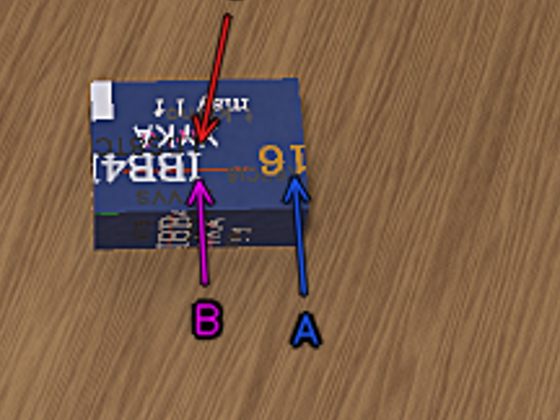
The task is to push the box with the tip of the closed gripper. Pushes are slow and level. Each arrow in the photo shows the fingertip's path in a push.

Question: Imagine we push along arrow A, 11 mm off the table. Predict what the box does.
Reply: It slides, and turns counterclockwise by about 40° (seen from above).
